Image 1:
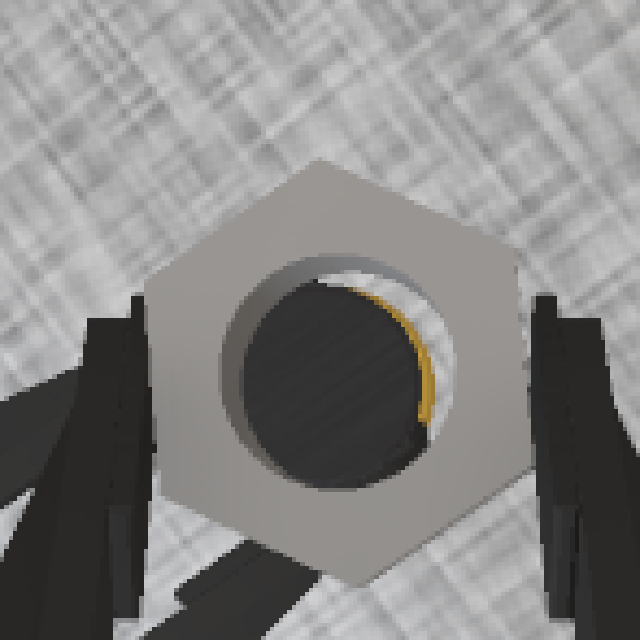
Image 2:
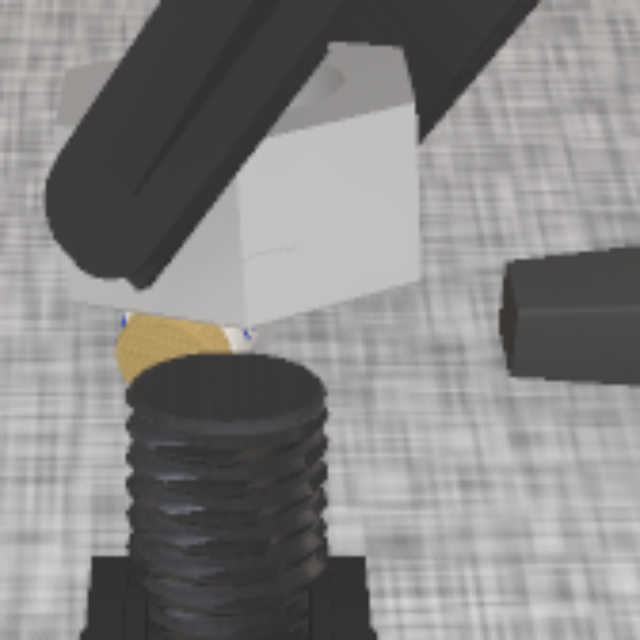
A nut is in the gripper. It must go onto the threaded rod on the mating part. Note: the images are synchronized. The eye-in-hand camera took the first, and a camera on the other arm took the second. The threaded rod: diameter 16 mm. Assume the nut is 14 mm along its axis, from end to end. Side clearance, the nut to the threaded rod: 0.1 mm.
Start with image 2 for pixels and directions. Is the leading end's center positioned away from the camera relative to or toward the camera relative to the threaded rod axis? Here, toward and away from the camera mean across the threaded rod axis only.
away

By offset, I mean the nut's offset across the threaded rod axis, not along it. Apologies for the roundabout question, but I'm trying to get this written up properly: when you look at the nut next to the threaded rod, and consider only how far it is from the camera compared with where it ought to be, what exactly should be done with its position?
Move it closer to the camera

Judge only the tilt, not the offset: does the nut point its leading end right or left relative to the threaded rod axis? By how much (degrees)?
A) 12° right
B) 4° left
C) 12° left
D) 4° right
D

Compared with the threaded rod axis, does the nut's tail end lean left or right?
left

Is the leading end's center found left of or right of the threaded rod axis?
right

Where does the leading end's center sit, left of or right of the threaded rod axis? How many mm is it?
1.4 mm right
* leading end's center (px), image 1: [351, 382]
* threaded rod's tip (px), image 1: [319, 385]
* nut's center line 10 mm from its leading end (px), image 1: [340, 374]
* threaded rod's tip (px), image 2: [226, 385]
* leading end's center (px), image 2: [245, 259]
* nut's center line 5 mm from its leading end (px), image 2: [241, 196]
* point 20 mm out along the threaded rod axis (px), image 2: [226, 131]
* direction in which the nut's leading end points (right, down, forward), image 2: [0.07, 0.90, 0.44]
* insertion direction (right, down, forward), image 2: [0.00, 0.91, 0.42]
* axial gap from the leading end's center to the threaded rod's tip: 9.4 mm
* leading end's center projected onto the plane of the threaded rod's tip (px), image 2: [245, 374]
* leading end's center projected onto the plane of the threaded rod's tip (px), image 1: [353, 384]
